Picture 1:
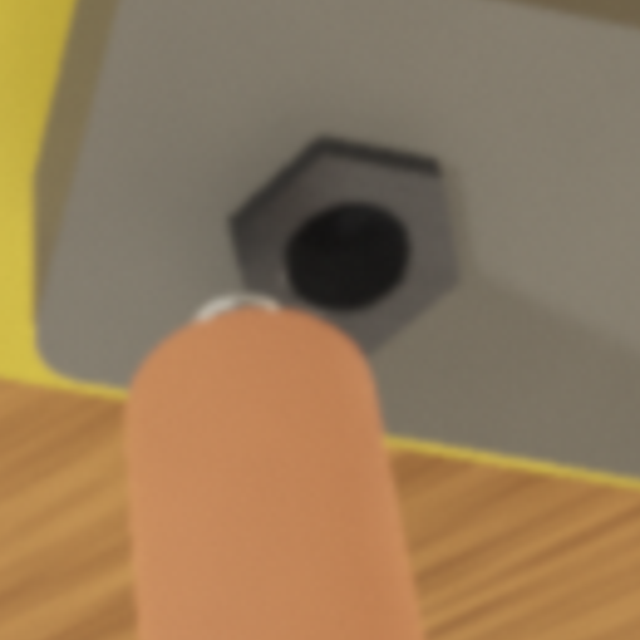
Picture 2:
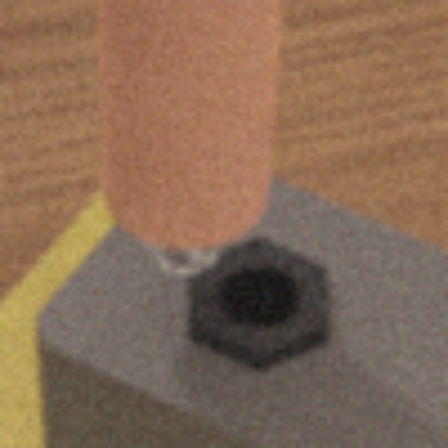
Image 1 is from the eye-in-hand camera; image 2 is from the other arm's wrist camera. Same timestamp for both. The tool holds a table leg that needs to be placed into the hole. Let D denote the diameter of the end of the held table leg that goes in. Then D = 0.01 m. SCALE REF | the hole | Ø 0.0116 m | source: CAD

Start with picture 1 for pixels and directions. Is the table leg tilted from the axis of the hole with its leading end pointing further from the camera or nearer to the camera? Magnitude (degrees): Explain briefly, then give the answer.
Leading end at (238, 338)
30 mm back along its center line: (267, 559)
If it were straight, that would be at (267, 559)
The difference has a component of 0.0 px further from the camera
At about 9.35 px/mm, that's 0.0 / 9.35 = 0.0 mm
Its back end leans asin(0.0 / 30) = 0° that way
Answer: 0 degrees
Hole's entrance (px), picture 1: (347, 260)
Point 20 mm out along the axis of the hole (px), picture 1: (373, 393)
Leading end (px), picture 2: (182, 249)
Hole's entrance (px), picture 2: (259, 294)
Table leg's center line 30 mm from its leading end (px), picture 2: (187, 78)
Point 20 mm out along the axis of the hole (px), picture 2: (267, 190)
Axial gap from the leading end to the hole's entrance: 8.1 mm
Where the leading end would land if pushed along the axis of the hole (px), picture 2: (181, 289)
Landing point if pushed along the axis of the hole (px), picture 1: (231, 287)
